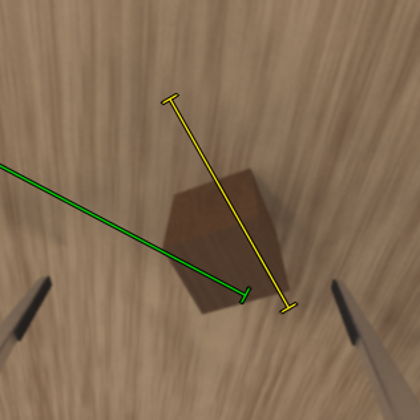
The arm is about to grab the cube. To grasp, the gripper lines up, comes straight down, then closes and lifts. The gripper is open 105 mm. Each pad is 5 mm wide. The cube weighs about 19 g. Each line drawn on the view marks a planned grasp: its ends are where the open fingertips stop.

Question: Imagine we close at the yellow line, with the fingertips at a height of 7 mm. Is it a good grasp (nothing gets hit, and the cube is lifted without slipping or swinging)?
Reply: Yes.
